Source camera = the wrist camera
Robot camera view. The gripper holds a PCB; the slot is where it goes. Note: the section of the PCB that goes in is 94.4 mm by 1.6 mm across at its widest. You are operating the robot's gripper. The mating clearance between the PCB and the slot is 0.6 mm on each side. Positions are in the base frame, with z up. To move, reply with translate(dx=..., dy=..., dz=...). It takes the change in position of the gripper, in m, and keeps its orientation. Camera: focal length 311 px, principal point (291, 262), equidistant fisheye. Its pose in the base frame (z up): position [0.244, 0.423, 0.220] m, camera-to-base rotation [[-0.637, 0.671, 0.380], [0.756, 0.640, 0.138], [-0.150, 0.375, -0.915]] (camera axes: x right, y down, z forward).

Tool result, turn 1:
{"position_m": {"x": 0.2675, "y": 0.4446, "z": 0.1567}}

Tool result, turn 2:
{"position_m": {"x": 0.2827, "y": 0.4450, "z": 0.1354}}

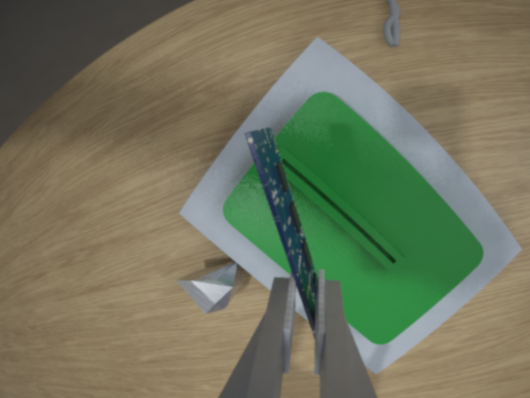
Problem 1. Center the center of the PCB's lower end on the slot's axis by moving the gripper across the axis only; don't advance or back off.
translate(dx=-0.0071, dy=0.0119, dz=0.0000)
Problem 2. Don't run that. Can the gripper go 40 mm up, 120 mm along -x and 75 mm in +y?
translate(dx=-0.1200, dy=0.0750, dz=0.0400)
